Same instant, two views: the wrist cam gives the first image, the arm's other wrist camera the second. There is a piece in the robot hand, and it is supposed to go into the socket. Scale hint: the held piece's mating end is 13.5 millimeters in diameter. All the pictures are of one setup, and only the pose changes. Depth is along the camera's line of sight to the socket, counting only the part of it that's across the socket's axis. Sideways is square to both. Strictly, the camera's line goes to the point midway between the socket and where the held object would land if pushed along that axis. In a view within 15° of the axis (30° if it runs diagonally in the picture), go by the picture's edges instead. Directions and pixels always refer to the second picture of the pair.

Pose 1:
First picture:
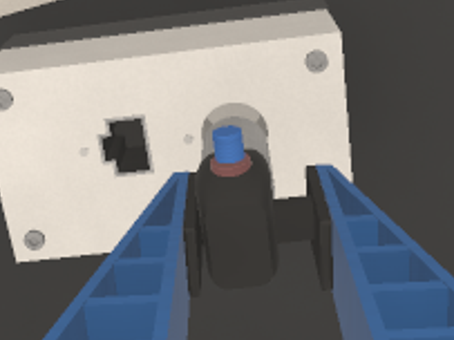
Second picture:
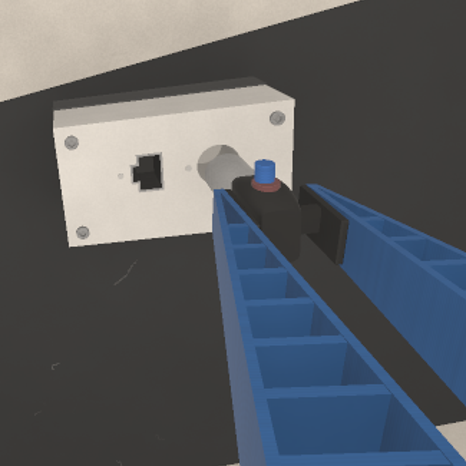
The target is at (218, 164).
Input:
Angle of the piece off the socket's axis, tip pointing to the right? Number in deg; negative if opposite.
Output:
0.0

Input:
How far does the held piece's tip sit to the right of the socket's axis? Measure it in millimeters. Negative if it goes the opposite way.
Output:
0.0

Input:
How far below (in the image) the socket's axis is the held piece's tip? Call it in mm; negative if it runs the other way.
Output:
0.0

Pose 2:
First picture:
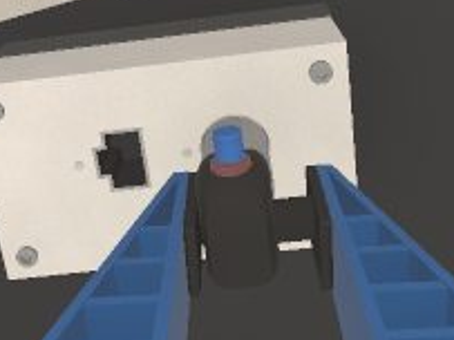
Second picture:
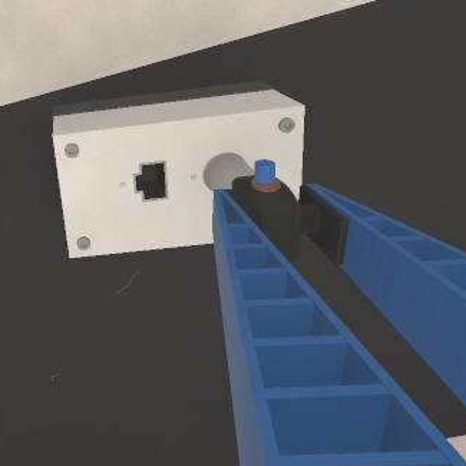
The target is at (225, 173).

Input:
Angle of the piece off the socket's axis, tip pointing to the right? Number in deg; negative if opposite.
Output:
0.0

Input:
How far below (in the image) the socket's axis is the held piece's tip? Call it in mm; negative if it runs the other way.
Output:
-0.3

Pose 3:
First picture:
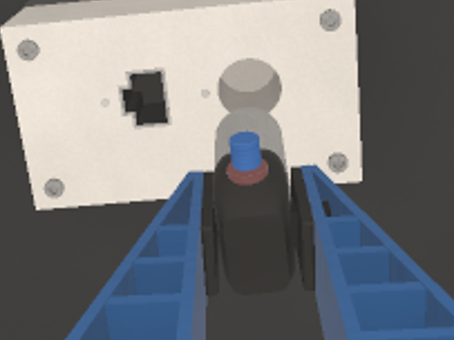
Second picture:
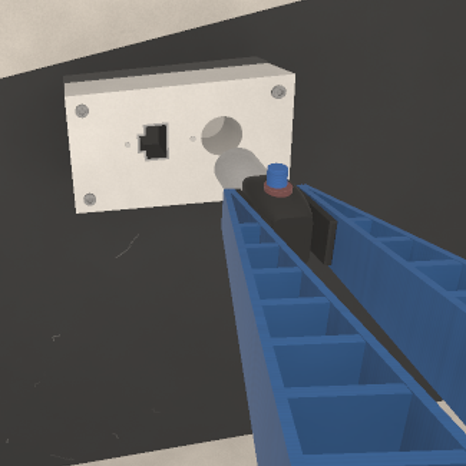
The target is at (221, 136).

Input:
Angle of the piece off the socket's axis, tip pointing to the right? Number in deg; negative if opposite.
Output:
0.0

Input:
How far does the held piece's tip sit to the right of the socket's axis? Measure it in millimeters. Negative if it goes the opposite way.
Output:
-0.8

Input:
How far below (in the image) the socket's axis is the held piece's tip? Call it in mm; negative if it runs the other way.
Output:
4.5

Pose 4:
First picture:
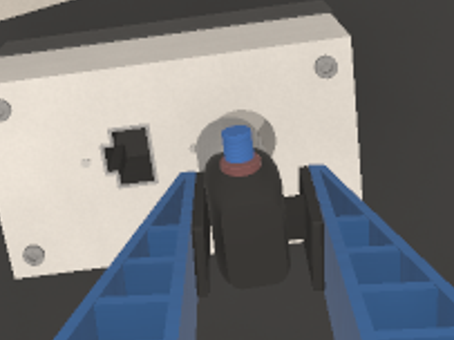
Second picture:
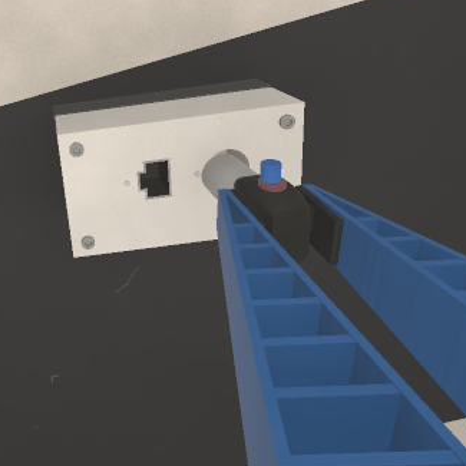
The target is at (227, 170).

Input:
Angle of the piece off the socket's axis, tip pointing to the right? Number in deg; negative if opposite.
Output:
-2.9

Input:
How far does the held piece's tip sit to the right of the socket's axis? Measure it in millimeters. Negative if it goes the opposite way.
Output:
-2.8

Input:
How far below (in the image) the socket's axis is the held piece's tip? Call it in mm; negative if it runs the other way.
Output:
0.1

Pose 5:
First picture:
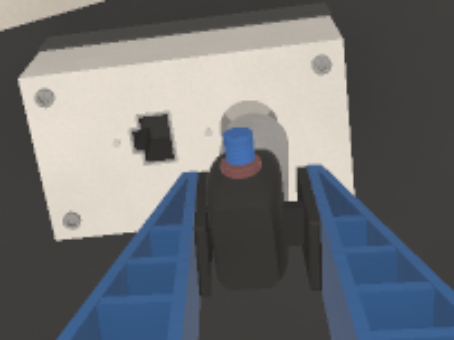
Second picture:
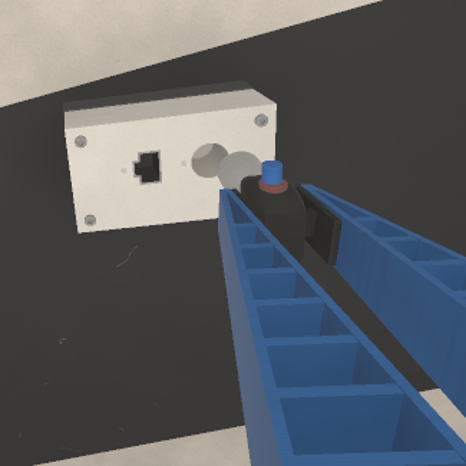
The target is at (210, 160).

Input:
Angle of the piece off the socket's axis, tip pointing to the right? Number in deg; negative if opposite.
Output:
4.5

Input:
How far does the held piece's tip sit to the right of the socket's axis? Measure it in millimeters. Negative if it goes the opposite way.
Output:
0.1

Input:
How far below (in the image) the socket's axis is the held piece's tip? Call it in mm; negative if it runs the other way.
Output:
-8.2

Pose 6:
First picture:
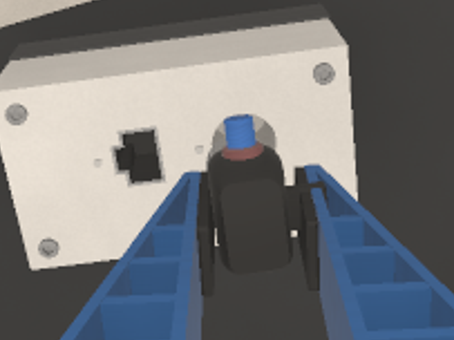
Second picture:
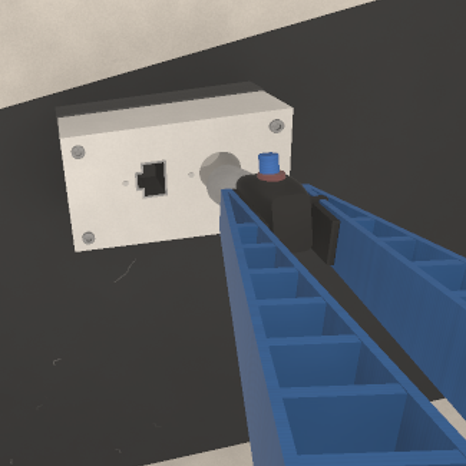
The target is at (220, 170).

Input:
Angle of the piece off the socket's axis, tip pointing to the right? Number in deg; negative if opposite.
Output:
-8.1

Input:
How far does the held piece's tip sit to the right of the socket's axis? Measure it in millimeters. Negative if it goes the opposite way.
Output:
-1.3

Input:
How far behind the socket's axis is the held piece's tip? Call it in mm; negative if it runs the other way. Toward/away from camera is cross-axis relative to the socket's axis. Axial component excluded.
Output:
-1.5
